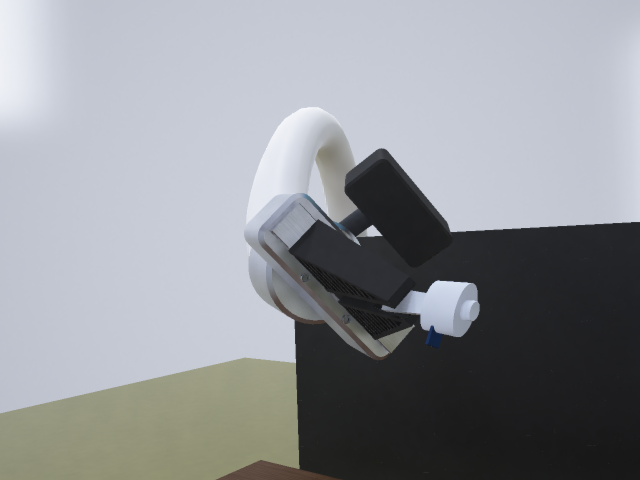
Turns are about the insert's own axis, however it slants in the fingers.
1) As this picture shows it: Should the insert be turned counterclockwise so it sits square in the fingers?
no
